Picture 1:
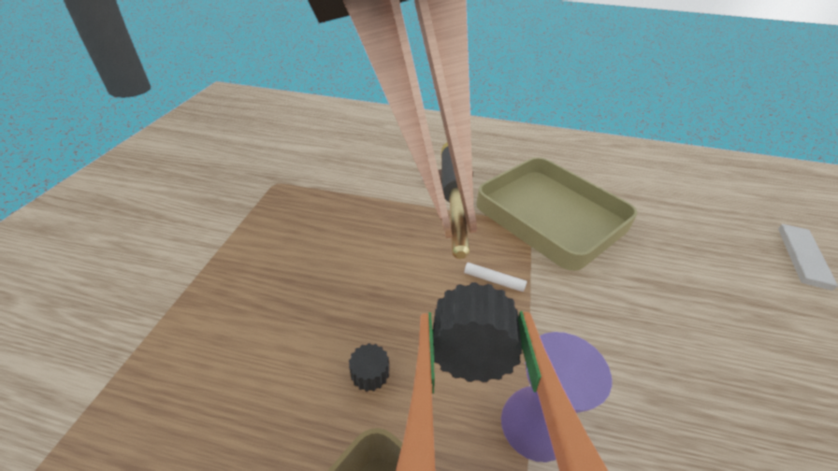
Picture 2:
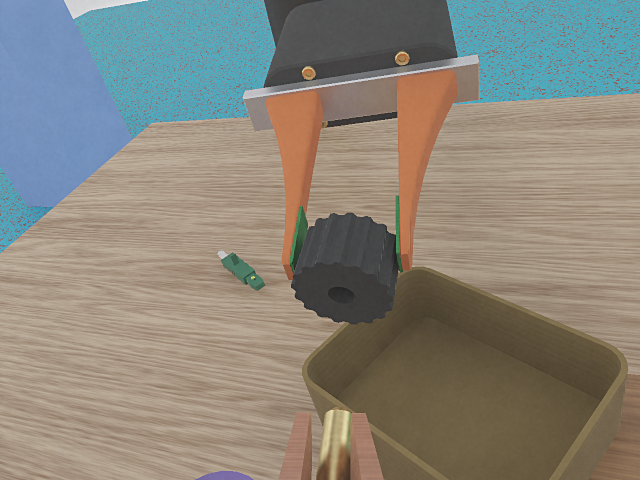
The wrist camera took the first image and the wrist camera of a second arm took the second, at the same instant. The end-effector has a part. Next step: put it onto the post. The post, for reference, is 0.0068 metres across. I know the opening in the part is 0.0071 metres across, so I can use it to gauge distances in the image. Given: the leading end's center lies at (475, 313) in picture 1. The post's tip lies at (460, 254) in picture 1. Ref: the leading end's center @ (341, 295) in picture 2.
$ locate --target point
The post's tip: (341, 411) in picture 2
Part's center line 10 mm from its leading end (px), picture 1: (475, 337)
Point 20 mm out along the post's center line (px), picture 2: (350, 332)
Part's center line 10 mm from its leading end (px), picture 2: (348, 264)
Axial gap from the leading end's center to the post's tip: 30.8 mm
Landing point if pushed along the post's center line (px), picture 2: (325, 408)
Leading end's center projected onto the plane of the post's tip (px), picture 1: (469, 253)
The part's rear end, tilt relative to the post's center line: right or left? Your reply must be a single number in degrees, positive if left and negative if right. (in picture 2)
-5
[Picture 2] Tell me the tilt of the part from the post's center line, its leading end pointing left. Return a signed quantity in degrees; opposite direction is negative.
5
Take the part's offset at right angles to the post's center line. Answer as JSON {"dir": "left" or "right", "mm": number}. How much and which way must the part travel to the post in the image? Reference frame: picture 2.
{"dir": "right", "mm": 3.4}
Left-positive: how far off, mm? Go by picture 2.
3.4 mm
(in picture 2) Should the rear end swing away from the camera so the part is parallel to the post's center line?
Yes
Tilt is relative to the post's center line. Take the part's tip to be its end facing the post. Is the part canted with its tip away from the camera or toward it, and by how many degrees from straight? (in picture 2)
Tip away from the camera, 4°
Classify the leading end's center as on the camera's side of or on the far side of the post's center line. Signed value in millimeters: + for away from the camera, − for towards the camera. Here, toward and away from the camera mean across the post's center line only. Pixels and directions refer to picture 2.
0.0
